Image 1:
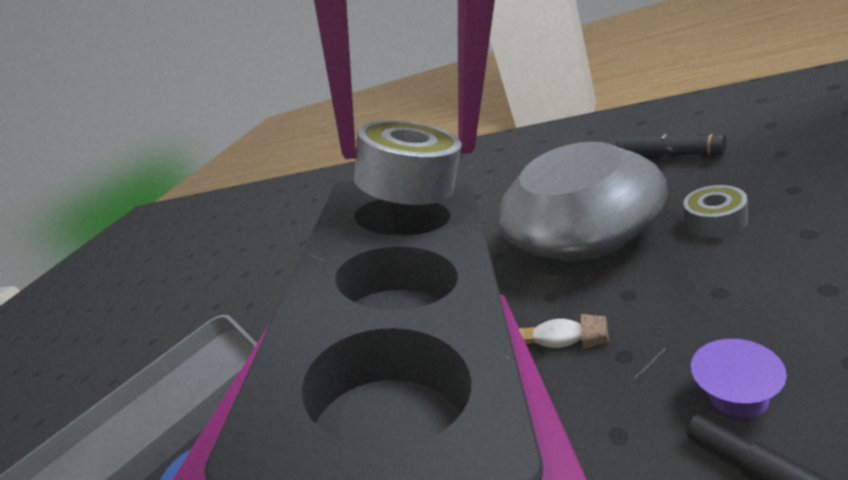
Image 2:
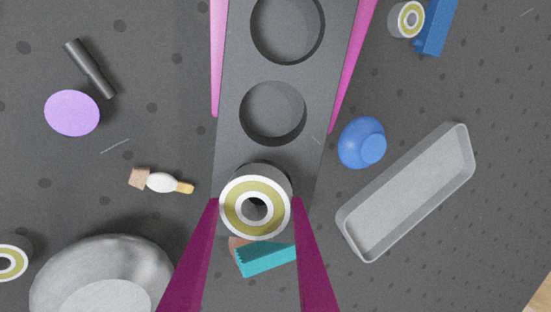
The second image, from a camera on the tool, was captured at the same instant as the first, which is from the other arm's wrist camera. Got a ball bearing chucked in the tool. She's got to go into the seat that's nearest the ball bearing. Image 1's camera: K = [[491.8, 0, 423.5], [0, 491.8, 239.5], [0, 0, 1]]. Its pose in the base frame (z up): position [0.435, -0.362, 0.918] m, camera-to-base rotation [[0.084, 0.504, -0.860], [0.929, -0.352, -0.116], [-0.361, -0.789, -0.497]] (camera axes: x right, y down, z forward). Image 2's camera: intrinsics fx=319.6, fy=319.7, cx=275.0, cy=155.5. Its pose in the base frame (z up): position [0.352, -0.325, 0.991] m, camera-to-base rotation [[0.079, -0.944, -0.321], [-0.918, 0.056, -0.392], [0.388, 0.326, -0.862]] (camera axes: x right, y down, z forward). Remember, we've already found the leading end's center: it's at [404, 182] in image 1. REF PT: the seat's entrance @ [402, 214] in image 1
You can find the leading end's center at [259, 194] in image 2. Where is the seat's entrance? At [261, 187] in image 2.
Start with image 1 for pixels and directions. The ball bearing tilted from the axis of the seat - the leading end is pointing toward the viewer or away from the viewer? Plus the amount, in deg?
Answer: 3 deg away
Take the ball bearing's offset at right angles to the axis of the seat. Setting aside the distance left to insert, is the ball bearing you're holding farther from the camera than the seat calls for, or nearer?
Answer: Nearer
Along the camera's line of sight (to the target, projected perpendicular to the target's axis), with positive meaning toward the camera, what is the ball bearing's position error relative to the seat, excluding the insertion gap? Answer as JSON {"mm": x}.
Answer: {"mm": 3}
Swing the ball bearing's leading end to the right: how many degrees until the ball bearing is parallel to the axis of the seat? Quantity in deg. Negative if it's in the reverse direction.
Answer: 7
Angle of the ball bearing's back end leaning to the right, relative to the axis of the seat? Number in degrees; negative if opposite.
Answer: 7
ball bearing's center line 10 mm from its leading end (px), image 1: [407, 154]
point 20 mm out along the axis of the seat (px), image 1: [401, 160]
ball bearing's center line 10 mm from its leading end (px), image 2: [256, 203]
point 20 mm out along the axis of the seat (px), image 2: [259, 206]
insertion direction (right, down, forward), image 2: [-0.01, -0.38, 0.92]
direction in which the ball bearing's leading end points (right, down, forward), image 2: [0.10, -0.31, 0.94]
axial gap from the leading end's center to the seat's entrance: 14 mm
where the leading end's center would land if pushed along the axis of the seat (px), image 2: [260, 182]
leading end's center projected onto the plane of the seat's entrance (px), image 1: [404, 218]
